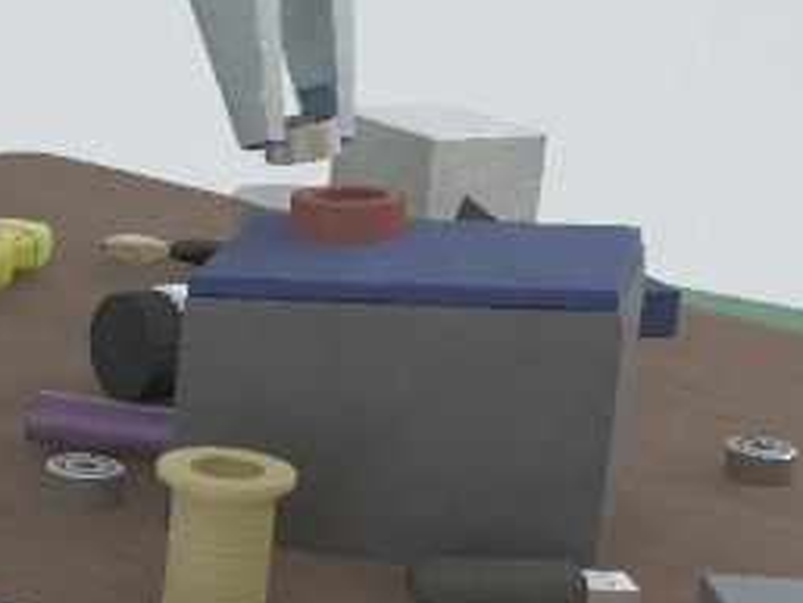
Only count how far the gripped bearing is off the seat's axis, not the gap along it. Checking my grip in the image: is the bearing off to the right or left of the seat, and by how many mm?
Left, 11 mm
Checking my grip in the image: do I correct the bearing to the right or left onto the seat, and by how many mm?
Right, 11 mm
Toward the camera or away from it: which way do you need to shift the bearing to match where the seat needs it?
Away
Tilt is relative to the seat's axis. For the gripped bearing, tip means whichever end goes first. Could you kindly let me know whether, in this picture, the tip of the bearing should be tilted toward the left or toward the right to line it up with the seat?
The tip should be tilted toward the left.
